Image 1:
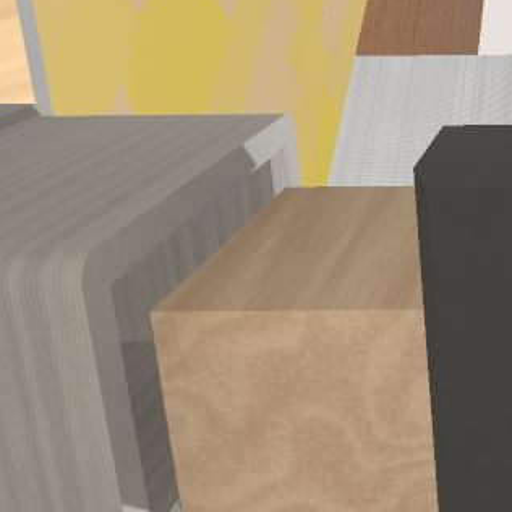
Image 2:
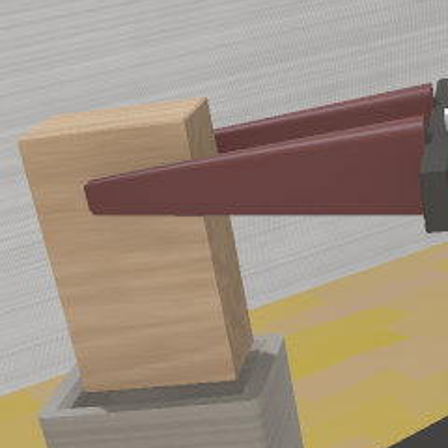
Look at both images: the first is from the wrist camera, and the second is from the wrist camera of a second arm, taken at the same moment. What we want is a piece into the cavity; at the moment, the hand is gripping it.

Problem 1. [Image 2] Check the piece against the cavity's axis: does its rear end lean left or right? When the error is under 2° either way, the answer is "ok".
ok
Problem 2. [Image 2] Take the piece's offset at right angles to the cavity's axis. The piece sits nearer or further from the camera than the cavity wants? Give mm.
Nearer, 0.7 mm.
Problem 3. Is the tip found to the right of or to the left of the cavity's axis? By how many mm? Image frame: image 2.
Right, 2.1 mm
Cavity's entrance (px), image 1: (233, 320)
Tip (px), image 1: (237, 328)
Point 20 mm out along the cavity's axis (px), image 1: (377, 318)
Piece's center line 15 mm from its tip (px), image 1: (347, 327)
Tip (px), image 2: (172, 367)
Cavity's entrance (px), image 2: (165, 373)
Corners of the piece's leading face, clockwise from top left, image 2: (114, 355), (251, 343), (235, 381), (88, 393)
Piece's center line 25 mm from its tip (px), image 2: (152, 280)
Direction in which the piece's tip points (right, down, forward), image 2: [0.13, 0.87, 0.48]
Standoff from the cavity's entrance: 1.5 mm
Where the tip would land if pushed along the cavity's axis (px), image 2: (173, 372)
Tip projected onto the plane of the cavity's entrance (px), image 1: (226, 328)
